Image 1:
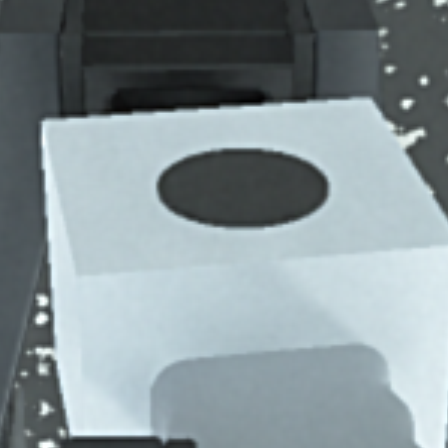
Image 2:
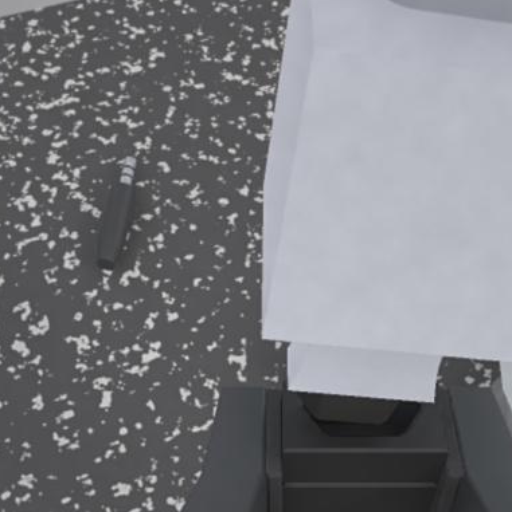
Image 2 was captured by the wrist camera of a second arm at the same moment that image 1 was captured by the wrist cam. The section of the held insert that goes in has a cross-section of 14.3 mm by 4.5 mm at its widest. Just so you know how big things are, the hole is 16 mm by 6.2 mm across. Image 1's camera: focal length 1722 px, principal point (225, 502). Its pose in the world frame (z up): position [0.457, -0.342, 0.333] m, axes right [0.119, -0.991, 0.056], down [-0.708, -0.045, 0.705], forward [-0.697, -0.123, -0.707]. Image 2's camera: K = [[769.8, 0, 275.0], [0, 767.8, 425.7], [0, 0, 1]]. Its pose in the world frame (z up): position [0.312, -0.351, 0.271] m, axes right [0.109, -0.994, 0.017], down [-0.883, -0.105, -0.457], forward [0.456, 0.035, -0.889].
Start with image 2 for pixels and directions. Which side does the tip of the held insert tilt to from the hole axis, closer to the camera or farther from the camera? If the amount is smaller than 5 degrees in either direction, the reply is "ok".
ok
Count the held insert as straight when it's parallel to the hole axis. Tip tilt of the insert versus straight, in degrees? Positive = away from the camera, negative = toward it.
-3°
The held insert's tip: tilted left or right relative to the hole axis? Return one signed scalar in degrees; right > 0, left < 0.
-7
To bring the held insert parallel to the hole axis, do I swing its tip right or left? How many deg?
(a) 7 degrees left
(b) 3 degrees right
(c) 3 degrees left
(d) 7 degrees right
d
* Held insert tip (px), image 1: (168, 126)
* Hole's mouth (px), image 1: (188, 121)
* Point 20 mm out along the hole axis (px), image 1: (193, 213)
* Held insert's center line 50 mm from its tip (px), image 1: (263, 380)
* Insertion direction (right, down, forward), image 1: [-0.04, -0.60, 0.80]
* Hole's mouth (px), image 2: (363, 413)
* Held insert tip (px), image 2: (348, 408)
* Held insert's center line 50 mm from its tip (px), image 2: (479, 31)
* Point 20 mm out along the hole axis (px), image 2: (379, 309)
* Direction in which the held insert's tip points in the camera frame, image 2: [-0.14, 0.59, 0.79]
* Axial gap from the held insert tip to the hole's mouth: 1.1 mm
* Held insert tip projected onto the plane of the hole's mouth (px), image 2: (347, 413)
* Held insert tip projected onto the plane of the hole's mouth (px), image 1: (168, 121)
